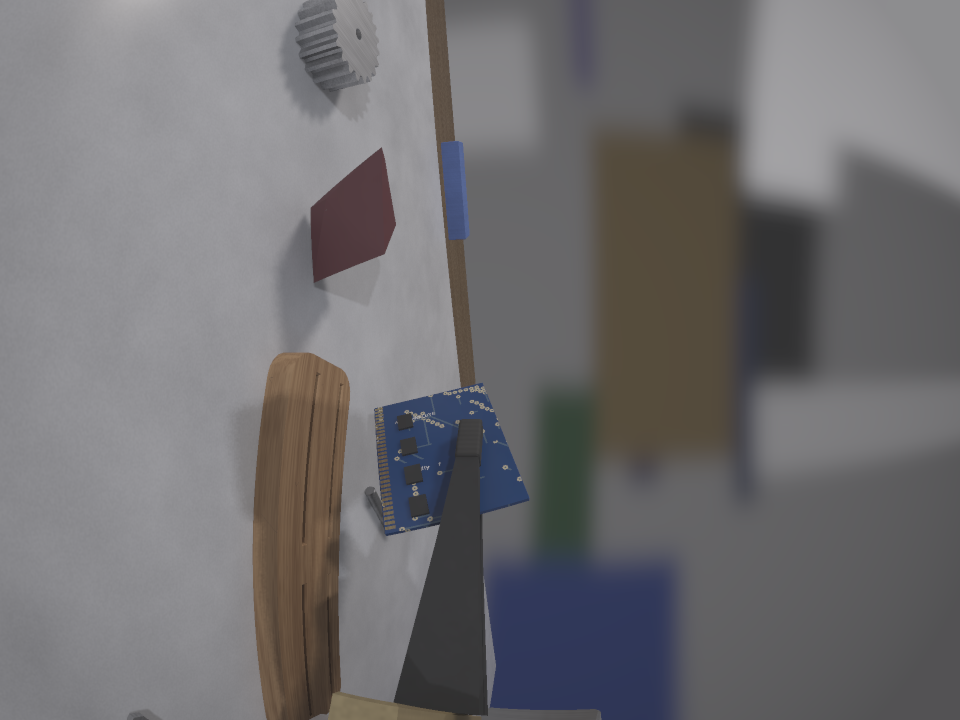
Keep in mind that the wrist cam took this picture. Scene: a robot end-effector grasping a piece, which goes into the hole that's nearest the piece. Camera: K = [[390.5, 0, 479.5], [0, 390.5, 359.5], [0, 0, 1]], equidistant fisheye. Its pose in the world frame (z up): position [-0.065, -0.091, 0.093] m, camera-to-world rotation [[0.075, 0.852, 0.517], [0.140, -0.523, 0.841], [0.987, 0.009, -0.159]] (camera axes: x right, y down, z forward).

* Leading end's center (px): x=378, y=464
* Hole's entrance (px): x=334, y=461
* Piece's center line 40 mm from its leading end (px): x=479, y=440
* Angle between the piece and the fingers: 107°
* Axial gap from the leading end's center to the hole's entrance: 0.0212 m
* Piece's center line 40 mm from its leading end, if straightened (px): x=481, y=472
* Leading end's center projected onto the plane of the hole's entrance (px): x=330, y=458

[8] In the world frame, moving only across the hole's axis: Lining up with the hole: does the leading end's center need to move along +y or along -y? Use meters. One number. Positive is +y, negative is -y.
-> 0.0013

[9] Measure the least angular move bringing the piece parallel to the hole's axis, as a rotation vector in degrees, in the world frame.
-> [22, 3, 0]

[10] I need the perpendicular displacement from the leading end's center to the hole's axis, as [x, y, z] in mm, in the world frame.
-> [2.8, 1.3, 0.0]

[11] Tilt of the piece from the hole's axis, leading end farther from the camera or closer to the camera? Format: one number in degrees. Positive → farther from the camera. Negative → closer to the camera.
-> -12

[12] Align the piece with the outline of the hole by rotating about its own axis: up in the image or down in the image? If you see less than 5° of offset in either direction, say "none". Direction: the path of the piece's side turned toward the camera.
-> Down

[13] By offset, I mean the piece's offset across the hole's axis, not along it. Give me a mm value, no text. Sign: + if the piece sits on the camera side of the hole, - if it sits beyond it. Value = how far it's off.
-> 3.0

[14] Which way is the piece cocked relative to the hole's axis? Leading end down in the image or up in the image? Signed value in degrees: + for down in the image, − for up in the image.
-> 18

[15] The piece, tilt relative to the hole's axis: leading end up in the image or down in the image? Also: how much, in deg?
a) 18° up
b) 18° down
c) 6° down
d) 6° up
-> b
